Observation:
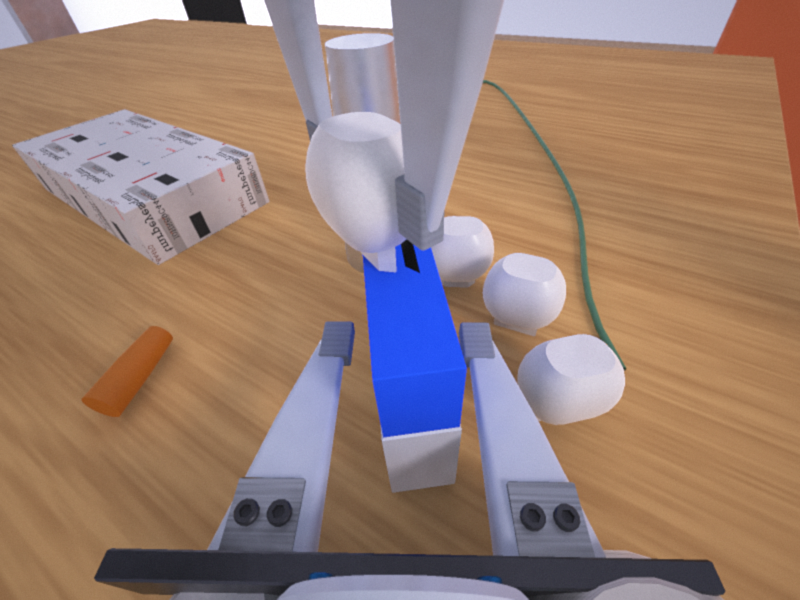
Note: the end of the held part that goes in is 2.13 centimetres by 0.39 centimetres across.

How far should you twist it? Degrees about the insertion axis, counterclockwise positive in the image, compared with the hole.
-26
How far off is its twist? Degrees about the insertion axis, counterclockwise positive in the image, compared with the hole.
+26
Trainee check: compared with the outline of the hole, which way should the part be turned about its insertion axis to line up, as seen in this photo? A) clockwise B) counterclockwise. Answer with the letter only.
A
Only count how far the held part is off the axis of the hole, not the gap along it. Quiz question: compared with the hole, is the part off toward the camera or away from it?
Toward it
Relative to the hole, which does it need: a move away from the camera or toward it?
away
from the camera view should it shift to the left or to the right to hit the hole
to the right
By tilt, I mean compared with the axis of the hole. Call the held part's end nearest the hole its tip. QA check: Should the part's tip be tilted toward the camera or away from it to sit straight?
The tip should be tilted 3° away from the camera.
